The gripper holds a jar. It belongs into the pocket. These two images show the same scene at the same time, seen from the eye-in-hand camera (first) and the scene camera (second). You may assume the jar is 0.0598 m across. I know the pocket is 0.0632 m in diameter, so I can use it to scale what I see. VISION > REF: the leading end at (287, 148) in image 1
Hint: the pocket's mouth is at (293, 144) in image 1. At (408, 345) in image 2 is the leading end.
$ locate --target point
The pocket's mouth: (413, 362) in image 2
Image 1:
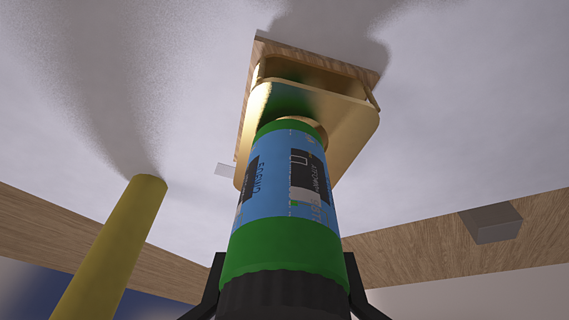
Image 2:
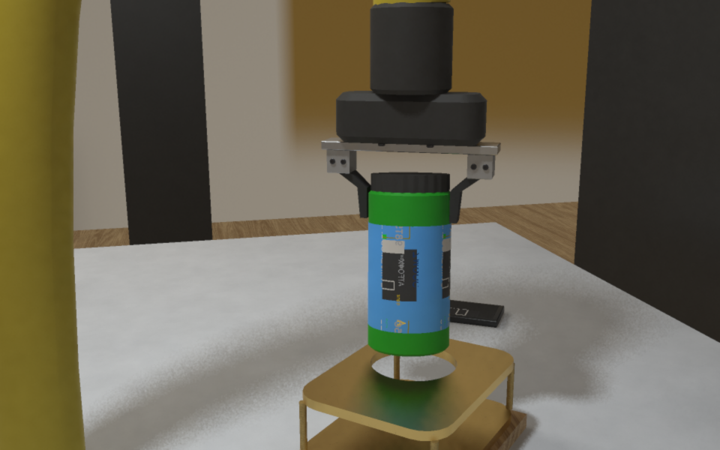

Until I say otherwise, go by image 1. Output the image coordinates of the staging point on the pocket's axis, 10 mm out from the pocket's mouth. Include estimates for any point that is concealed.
(293, 152)
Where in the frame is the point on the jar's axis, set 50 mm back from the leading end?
(286, 192)
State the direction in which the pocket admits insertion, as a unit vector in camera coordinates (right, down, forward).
[0.00, -0.72, 0.69]
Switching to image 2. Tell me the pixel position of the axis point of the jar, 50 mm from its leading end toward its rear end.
(409, 279)
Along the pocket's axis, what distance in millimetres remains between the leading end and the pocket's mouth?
10 mm
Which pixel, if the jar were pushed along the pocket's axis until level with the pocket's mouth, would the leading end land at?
(408, 358)
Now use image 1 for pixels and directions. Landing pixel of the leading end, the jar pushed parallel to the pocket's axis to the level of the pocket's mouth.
(287, 140)
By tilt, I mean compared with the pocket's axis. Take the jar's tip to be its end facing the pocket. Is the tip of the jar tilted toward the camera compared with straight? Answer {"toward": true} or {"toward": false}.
{"toward": false}
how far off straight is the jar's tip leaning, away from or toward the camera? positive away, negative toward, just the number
+7°
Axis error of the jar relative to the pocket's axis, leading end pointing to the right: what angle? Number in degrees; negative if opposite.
1
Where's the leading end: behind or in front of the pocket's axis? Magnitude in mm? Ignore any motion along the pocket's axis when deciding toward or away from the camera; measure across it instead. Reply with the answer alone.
In front, 5 mm
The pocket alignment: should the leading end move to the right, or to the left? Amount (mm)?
Right, 5 mm
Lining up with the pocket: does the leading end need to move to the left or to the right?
Right
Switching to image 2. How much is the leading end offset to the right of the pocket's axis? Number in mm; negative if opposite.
-4
